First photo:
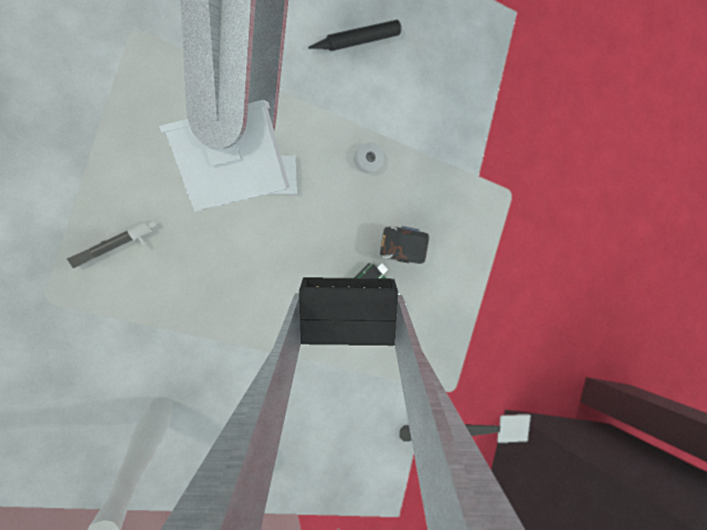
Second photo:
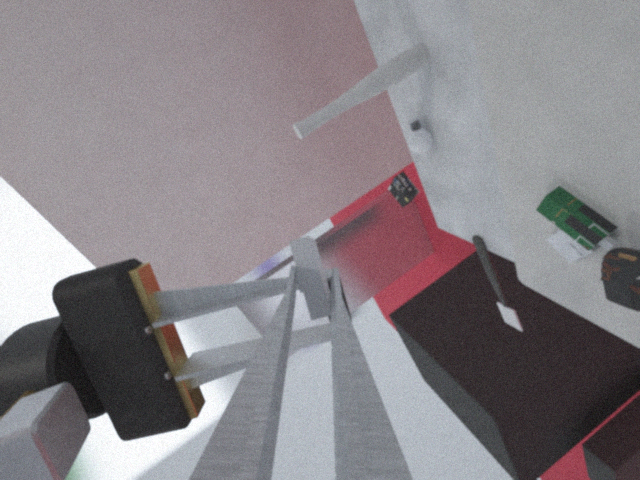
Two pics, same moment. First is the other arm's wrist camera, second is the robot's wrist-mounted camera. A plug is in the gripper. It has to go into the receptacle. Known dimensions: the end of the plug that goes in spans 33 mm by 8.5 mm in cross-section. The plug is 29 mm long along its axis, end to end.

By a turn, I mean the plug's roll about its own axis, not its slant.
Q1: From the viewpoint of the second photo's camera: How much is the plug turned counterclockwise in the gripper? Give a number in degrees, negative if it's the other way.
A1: 19
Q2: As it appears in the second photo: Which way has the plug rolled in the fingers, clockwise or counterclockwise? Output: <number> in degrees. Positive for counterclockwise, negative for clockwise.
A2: 19
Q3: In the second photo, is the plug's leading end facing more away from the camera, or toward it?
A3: away
